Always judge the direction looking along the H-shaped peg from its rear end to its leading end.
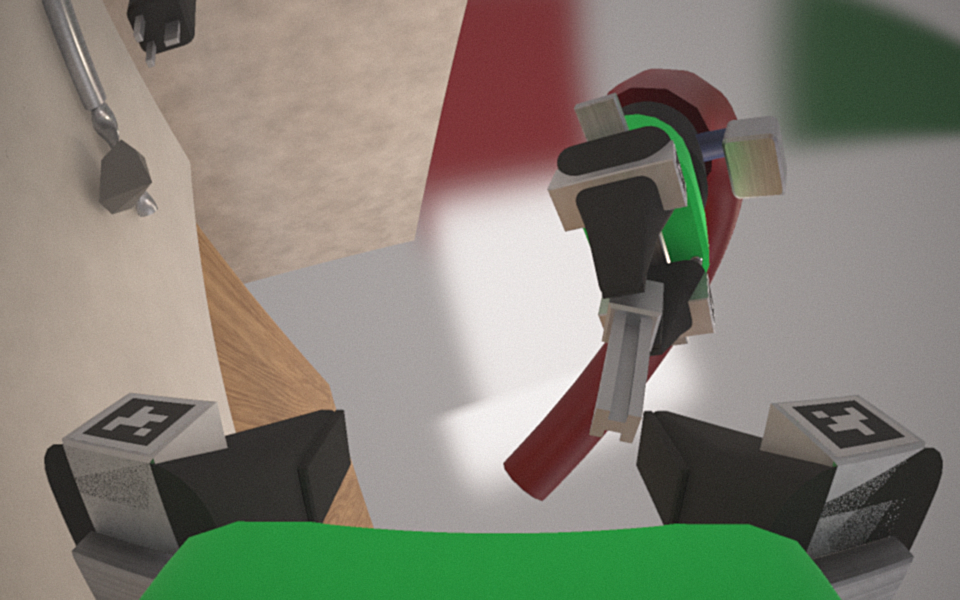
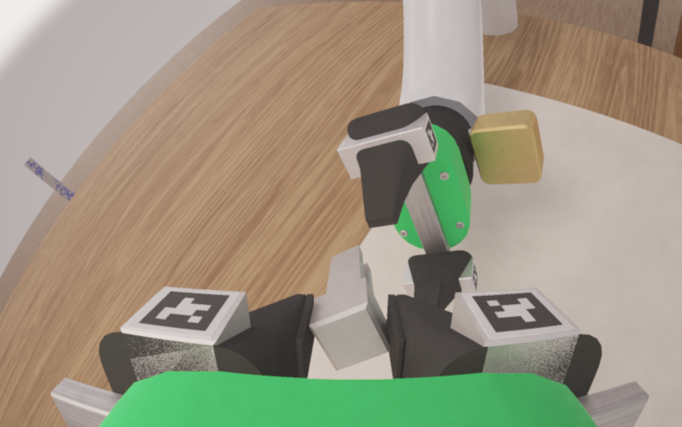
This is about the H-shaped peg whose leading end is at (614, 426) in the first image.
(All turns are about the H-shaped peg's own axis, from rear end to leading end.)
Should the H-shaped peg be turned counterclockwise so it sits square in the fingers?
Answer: no

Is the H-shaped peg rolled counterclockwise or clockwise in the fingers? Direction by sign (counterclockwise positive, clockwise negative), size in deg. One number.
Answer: 25
